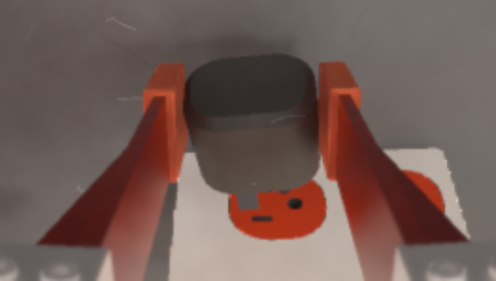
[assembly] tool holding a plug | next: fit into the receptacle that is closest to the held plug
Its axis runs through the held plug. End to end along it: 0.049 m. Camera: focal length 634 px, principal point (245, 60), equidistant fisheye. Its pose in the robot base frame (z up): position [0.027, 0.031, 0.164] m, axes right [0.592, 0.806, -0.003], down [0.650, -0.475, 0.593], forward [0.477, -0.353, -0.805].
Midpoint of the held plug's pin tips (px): (265, 190)
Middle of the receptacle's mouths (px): (277, 203)
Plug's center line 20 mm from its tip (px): (259, 152)
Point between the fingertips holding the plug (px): (252, 103)
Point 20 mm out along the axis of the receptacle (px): (278, 162)
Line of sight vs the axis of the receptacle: 41°
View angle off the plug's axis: 34°
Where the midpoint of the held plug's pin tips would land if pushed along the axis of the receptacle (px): (265, 211)
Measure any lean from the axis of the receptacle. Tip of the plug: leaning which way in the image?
Right
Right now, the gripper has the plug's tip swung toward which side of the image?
Right
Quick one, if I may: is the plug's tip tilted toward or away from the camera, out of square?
Away
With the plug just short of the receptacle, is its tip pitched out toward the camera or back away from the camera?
Back away from the camera
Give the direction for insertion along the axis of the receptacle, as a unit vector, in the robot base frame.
[0.81, -0.58, 0.00]
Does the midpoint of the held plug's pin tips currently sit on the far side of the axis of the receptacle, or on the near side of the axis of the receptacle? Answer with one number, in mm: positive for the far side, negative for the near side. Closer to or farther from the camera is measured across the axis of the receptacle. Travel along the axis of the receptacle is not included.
-3.3
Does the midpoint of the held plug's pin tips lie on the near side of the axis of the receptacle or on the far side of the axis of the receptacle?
Near side
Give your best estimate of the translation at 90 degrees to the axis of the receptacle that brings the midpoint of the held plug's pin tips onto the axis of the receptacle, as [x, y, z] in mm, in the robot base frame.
[2.3, 3.3, -3.1]
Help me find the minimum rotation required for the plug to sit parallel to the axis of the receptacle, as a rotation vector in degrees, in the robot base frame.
[-4, -6, -6]
